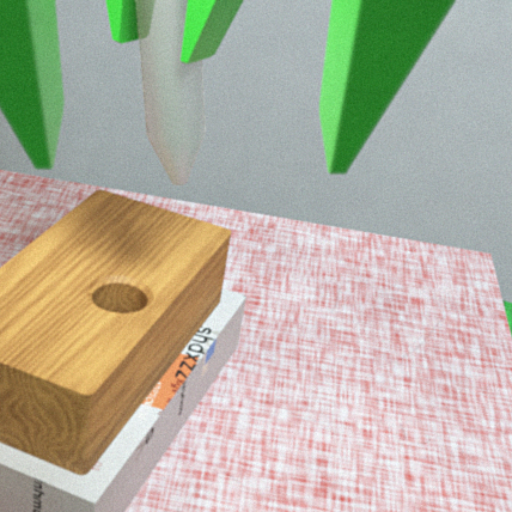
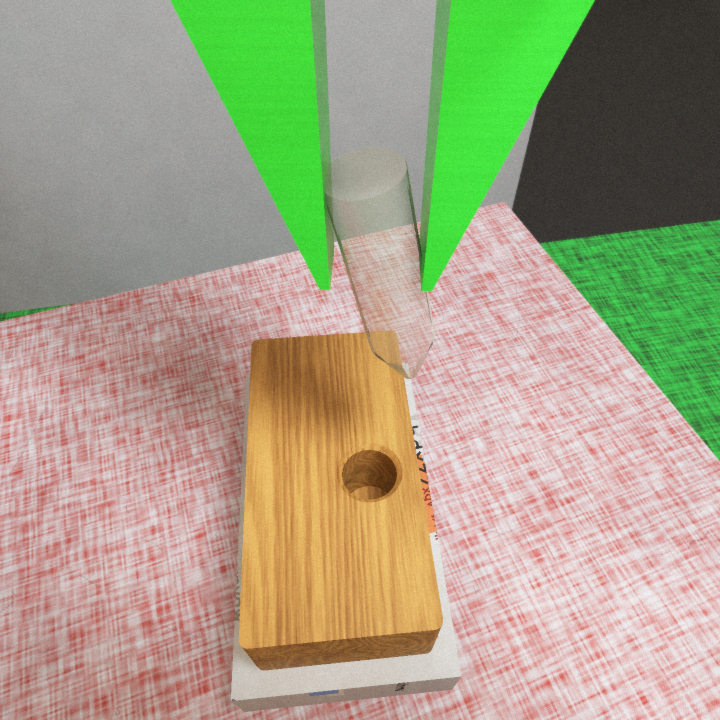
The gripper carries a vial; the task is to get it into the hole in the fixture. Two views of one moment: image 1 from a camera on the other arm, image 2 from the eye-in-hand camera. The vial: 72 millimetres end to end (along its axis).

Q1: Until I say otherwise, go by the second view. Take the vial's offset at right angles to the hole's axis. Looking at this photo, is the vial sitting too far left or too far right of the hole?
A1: It's sitting too far right.
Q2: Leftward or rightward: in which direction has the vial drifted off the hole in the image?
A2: Rightward
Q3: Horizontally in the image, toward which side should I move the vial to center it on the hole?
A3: The left.
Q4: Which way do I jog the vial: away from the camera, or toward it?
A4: toward
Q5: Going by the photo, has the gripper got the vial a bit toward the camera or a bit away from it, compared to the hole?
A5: A bit away from the camera, 11.9 mm.
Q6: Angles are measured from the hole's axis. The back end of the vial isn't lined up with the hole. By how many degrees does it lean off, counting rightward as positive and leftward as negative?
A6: -11°
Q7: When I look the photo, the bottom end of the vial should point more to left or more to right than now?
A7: left
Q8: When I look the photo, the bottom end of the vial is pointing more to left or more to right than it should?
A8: right
